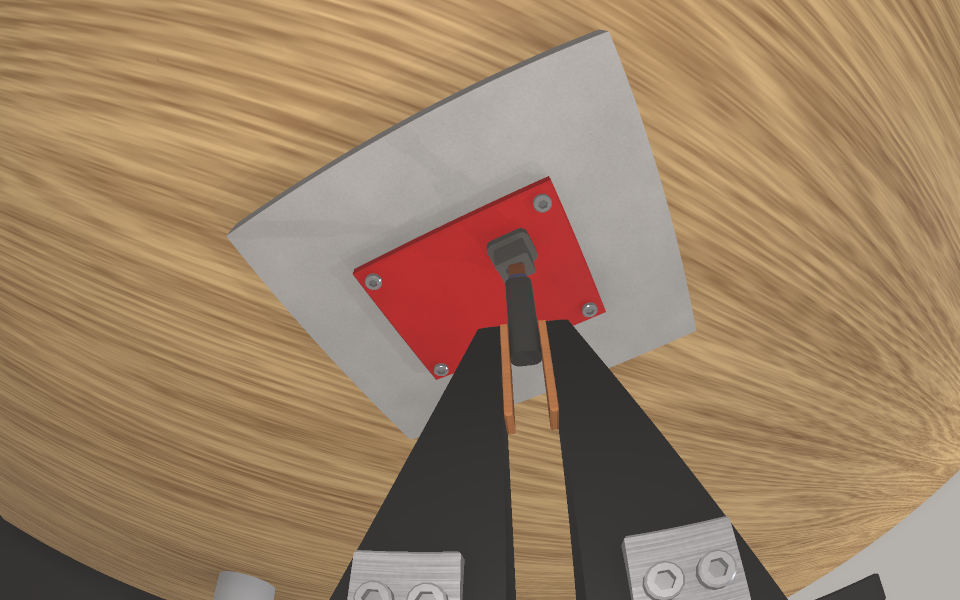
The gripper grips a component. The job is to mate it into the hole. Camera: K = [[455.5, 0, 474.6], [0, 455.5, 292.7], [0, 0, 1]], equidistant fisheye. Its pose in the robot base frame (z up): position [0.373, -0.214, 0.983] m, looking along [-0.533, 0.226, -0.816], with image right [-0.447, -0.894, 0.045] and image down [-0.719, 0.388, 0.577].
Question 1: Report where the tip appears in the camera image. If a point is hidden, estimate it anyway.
(516, 267)

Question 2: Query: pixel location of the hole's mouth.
(516, 269)

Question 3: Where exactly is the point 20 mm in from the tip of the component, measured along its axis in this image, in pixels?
(521, 311)

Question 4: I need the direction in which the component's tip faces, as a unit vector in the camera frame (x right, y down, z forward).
[0.01, -0.63, 0.78]

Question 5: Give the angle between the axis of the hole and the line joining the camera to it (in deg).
33°

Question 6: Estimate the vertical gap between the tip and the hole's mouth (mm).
2.4 mm

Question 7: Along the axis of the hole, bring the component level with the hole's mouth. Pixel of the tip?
(515, 263)

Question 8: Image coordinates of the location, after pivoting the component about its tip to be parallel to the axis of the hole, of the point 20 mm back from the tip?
(525, 307)

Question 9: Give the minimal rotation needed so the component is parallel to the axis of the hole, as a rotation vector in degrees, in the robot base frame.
[4, 2, 0]

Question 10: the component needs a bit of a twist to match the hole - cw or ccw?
ccw

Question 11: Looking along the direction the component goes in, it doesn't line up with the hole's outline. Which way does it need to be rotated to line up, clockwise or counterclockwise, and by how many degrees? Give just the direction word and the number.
counterclockwise 18

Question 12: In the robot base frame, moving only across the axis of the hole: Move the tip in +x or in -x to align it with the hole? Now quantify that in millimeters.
-x, 2.0 mm

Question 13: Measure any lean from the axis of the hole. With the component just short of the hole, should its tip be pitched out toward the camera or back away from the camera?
Back away from the camera

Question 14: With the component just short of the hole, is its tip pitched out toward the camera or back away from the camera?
Out toward the camera

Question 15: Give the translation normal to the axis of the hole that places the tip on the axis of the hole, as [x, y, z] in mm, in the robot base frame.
[-2.0, 0.8, 0.0]

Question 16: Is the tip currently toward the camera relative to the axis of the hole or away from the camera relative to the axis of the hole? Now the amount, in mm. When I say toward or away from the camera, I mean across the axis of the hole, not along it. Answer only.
Toward, 2.2 mm

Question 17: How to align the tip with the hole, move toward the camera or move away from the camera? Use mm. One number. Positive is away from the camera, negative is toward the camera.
+2.2

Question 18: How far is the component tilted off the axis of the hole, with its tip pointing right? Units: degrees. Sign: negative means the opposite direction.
+4

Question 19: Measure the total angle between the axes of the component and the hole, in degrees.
5°
